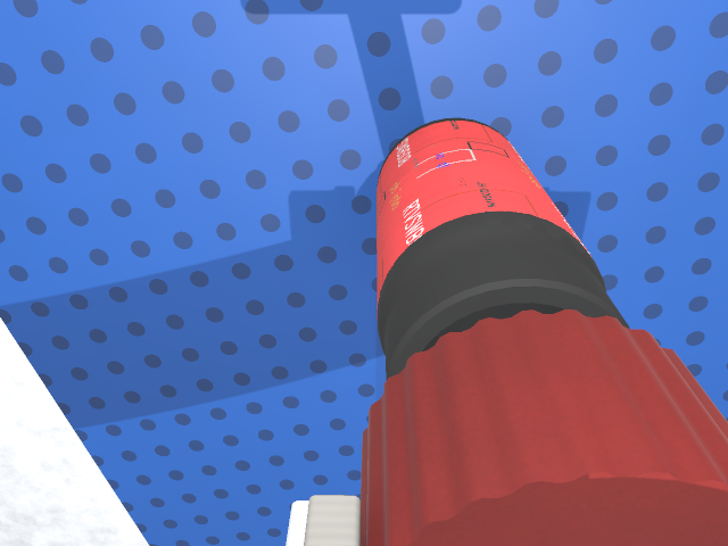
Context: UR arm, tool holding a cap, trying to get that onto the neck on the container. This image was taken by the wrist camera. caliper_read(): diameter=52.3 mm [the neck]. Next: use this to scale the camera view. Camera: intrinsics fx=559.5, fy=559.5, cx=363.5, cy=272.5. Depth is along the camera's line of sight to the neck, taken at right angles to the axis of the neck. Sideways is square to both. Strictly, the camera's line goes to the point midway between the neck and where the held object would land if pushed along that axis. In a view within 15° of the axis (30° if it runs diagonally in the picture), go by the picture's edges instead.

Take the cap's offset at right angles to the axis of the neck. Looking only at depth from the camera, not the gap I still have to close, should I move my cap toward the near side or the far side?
Toward the far side.

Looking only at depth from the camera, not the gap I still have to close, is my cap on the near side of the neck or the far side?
It's on the near side.
